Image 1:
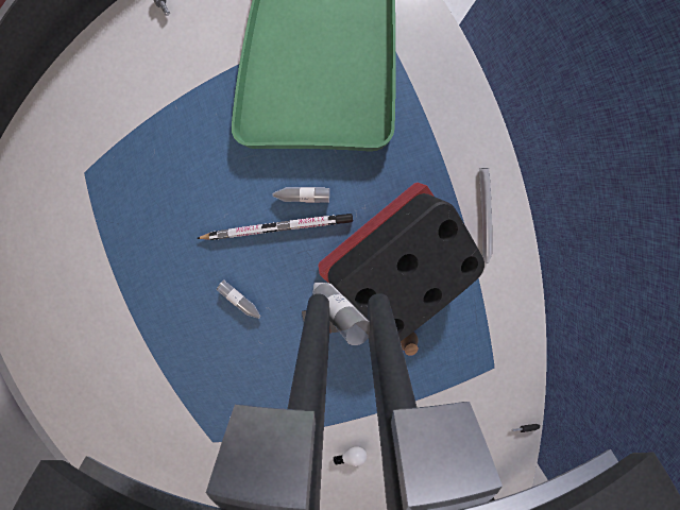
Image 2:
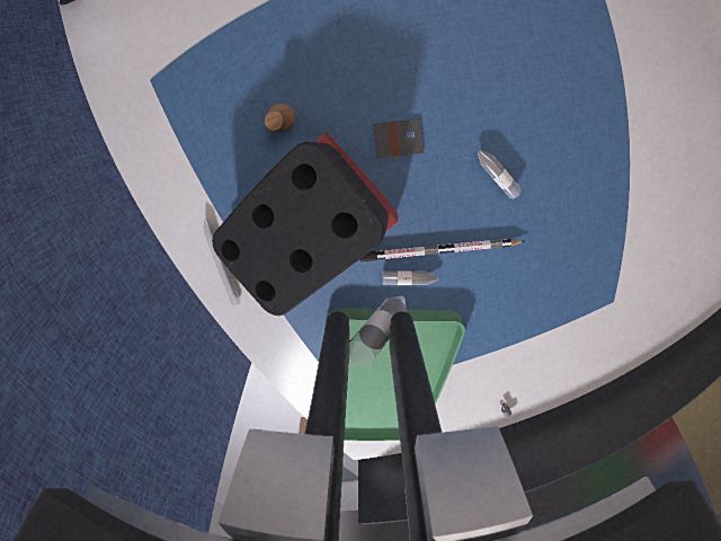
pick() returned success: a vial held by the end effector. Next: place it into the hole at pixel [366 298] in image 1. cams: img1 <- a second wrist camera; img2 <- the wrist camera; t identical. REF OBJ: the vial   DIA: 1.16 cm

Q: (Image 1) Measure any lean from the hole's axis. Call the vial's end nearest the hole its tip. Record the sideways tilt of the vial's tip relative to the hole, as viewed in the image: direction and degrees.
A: Left, 17°
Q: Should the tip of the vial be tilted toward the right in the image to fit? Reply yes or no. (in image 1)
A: yes
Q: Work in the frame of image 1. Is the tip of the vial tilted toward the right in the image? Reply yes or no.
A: no
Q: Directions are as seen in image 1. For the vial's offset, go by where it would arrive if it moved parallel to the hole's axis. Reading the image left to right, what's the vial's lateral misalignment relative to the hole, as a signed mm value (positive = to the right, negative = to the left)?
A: -26 mm
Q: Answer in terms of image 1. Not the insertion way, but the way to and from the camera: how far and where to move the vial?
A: 36 mm farther from the camera
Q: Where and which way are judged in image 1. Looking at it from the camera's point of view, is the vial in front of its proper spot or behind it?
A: front
